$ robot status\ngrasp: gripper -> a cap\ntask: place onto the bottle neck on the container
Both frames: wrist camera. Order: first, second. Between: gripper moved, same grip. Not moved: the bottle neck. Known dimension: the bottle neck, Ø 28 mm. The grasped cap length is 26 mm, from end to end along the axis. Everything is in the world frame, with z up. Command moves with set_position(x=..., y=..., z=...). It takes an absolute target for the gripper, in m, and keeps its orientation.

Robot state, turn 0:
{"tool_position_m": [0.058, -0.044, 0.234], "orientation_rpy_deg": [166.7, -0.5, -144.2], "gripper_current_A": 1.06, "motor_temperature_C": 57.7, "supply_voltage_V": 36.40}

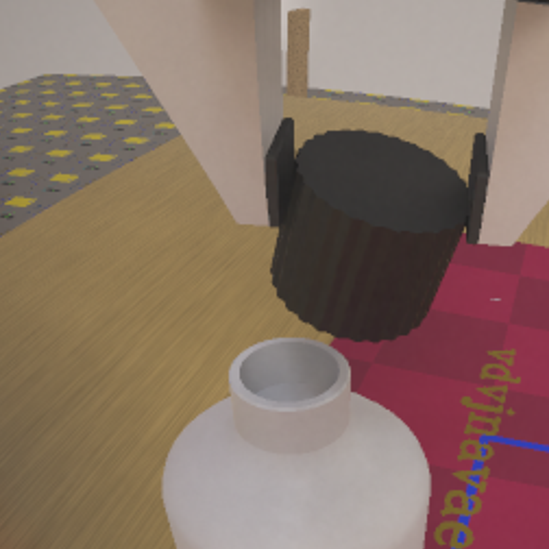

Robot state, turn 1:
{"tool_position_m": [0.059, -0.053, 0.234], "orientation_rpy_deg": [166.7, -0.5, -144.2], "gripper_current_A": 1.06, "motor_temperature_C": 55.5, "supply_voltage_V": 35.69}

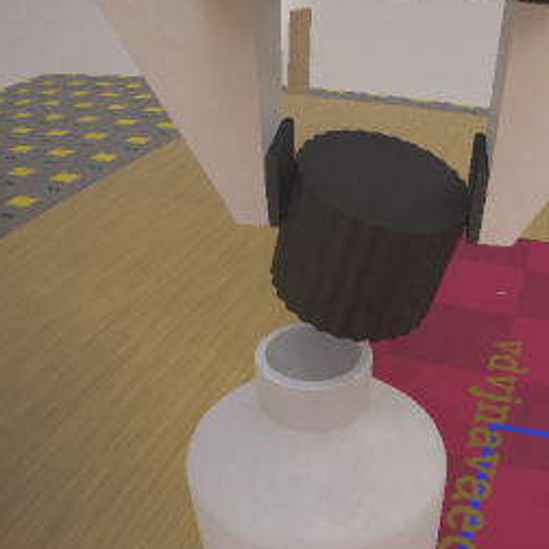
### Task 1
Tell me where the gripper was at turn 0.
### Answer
[0.058, -0.044, 0.234]
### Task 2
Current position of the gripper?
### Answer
[0.059, -0.053, 0.234]
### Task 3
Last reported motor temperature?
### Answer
55.5 C
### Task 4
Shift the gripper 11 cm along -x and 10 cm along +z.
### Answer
set_position(x=-0.051, y=-0.053, z=0.334)
